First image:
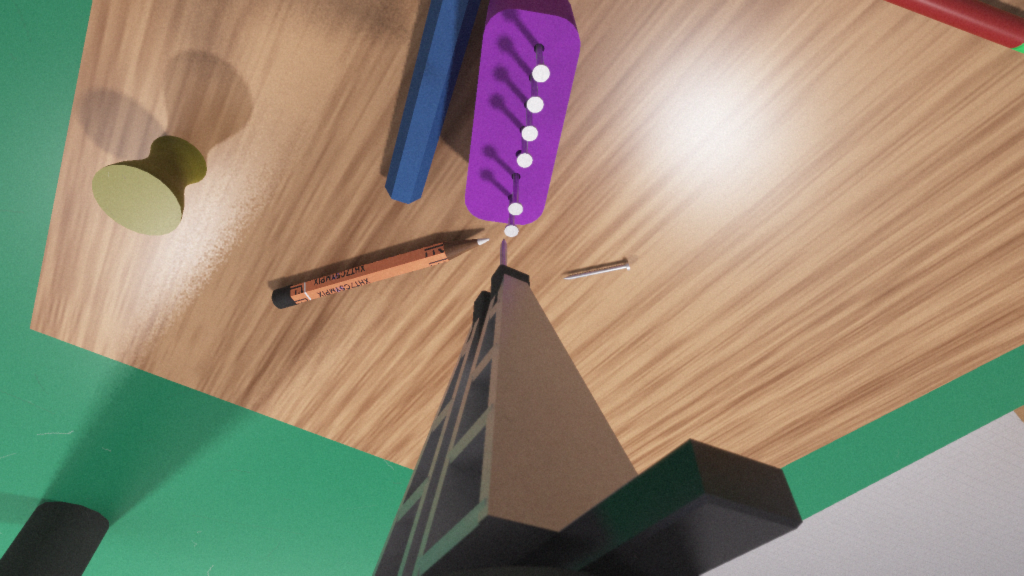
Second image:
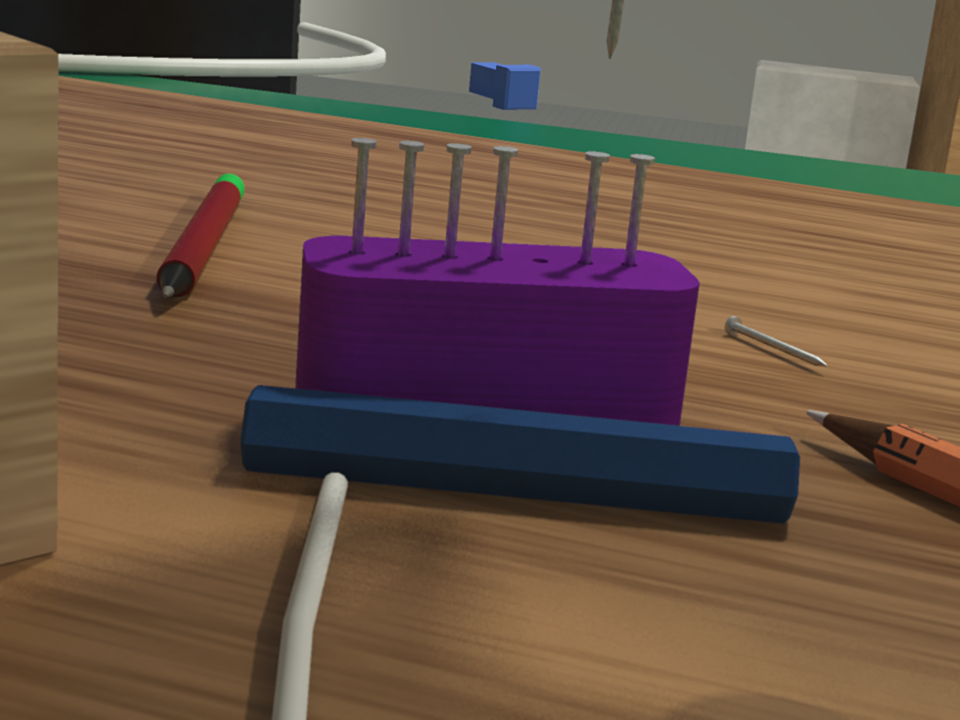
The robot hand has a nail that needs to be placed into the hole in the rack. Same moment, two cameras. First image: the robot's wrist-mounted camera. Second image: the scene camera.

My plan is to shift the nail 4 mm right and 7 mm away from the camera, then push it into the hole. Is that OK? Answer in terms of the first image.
Not yet. That move goes the wrong way. Swing the nail's rear end 2 degrees toward the camera, pivoting on its tip. Shift the nail 4 mm right and 7 mm toward the camera. Then push it straight in.
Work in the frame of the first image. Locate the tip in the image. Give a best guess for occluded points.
[503, 238]
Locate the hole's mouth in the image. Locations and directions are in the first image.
[520, 154]
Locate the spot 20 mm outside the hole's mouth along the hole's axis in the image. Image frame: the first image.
[520, 188]
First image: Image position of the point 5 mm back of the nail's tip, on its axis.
[503, 250]
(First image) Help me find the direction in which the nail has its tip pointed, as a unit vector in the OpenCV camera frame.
[0.00, -0.68, 0.73]
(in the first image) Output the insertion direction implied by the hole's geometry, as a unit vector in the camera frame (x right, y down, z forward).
[0.01, -0.65, 0.76]
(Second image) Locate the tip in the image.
[609, 59]
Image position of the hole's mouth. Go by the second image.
[540, 260]
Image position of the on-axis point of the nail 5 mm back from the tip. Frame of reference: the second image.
[614, 27]
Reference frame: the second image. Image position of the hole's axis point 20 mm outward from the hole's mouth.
[552, 143]
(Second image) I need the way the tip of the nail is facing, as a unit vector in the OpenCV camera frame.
[-0.12, 0.95, 0.29]
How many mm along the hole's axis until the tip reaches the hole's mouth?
35 mm
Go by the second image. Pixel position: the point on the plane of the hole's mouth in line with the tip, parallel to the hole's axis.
[585, 267]
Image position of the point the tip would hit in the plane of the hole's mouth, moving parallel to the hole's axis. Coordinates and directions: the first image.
[506, 173]
